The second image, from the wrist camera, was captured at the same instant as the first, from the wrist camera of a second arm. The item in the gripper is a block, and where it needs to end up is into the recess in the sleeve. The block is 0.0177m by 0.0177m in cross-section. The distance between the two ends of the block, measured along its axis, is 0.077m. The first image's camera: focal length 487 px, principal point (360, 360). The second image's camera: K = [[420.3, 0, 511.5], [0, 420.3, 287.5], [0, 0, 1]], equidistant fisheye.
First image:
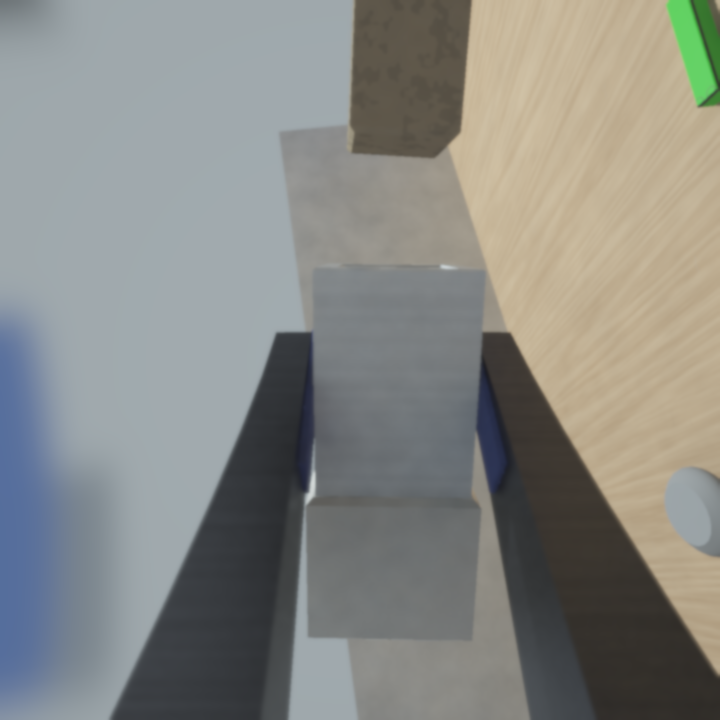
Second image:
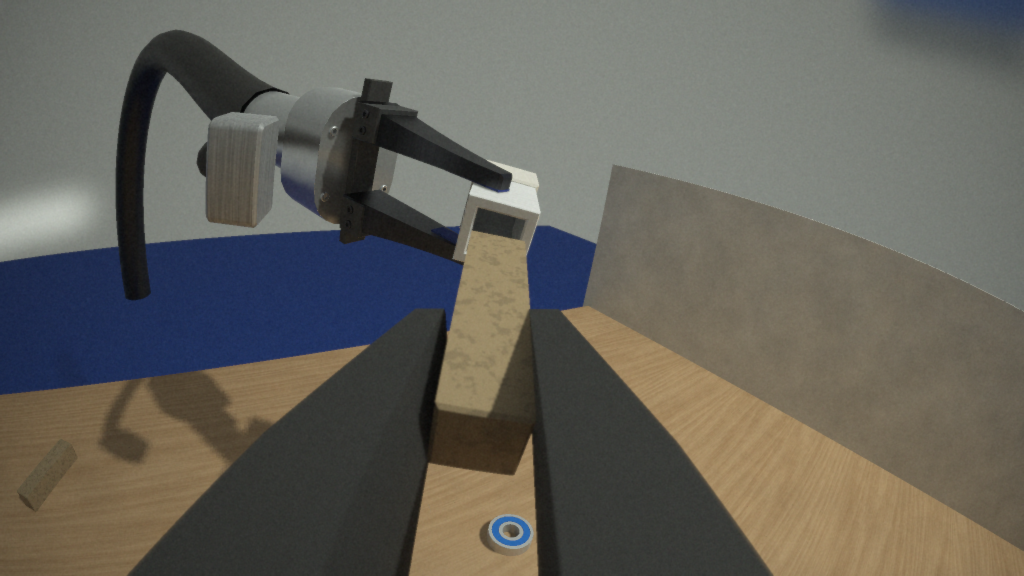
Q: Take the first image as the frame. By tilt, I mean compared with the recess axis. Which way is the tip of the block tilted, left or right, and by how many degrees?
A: Left, 2 degrees
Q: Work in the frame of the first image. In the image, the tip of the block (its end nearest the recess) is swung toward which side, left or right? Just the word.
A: left
